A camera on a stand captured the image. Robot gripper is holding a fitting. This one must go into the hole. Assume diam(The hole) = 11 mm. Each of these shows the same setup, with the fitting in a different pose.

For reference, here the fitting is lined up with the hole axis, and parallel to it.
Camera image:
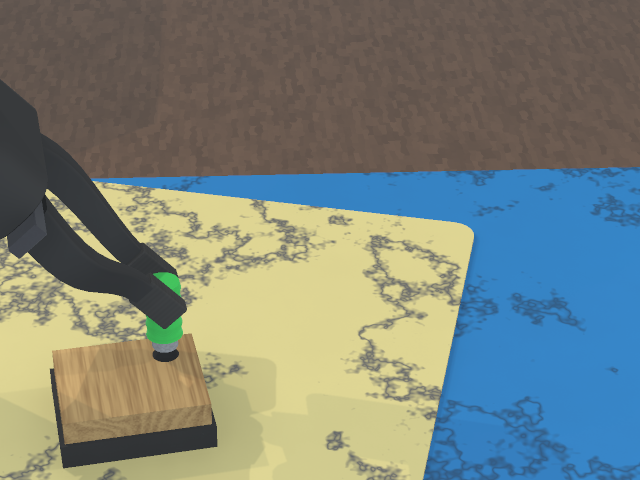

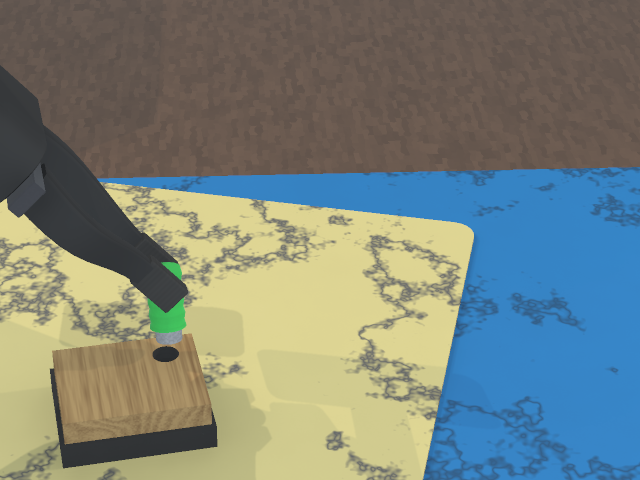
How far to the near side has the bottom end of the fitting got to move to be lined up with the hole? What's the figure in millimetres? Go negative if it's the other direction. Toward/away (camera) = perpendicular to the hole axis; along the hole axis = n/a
0.2
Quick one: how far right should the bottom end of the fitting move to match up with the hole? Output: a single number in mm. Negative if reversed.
-1.8
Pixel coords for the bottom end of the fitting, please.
[169, 339]

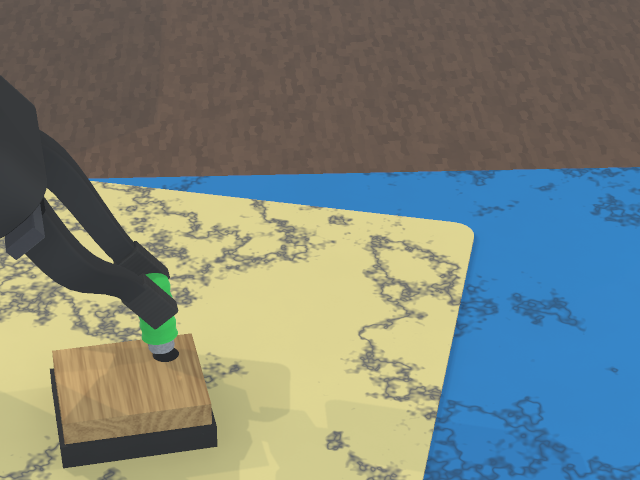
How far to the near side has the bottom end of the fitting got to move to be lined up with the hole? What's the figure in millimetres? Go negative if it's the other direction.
0.8
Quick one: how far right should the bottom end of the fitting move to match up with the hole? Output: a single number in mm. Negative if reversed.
1.4
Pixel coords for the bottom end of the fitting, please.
[161, 347]

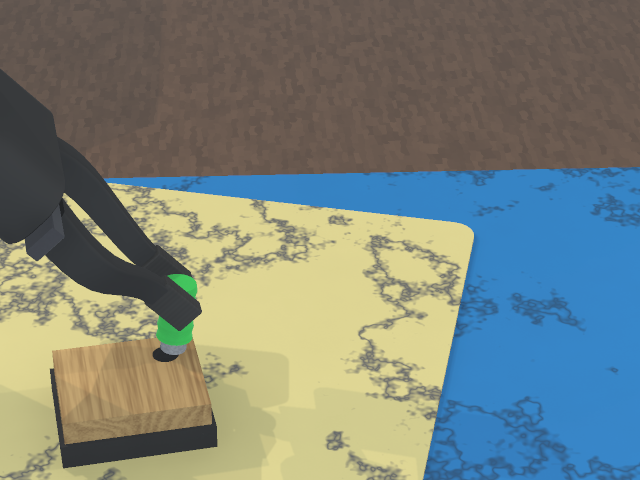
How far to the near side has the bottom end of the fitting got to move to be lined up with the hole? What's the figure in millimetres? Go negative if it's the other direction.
0.4
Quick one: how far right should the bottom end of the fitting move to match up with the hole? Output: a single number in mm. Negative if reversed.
-3.2
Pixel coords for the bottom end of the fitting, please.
[173, 348]

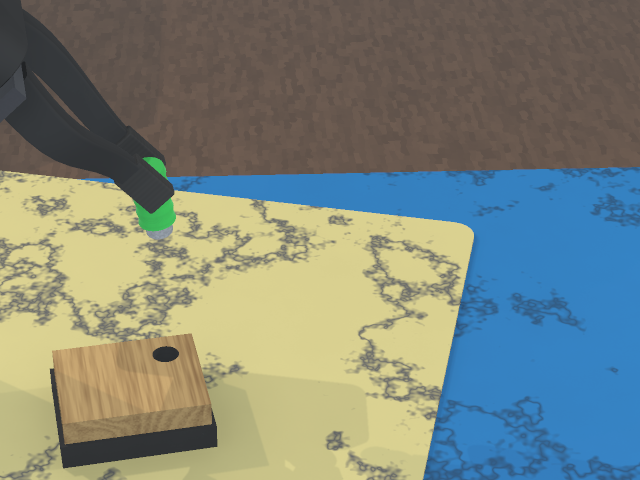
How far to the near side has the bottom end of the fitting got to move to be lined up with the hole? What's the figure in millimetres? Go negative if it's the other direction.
7.4
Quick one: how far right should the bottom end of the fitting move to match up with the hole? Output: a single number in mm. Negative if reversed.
-0.2
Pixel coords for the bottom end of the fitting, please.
[160, 231]

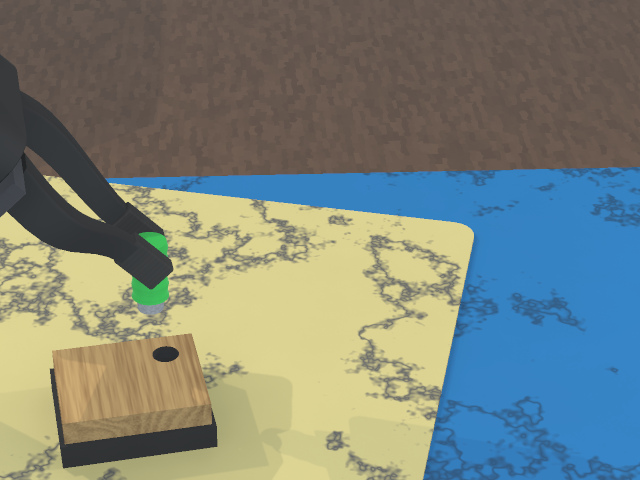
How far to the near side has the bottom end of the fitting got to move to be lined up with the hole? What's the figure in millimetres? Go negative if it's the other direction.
-0.3
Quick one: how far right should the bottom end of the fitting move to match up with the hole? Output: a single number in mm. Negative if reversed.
5.0
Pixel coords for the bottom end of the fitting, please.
[150, 307]

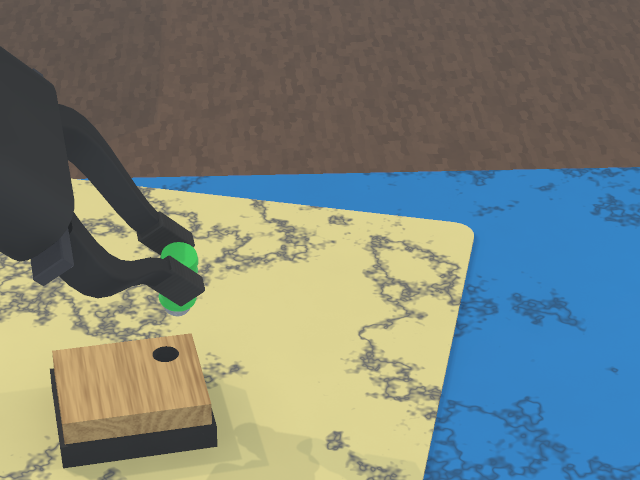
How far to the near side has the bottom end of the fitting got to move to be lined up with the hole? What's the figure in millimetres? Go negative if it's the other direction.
-4.5
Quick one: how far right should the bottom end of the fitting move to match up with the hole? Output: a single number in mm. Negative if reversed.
-5.6
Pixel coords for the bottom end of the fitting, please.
[177, 306]

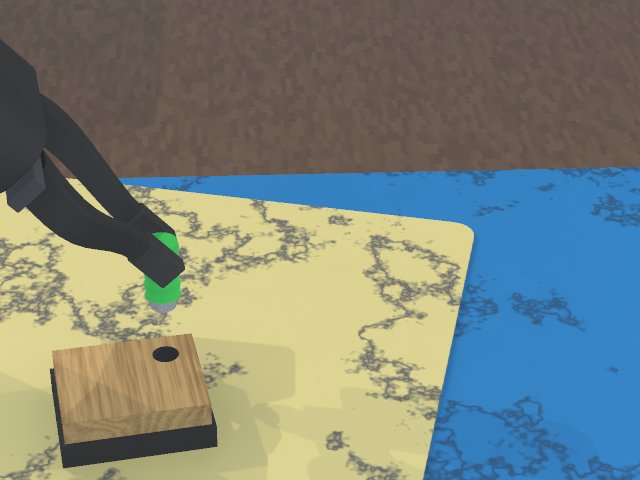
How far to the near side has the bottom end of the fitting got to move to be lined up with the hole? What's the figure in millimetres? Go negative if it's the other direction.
11.1
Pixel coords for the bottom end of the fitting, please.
[163, 305]
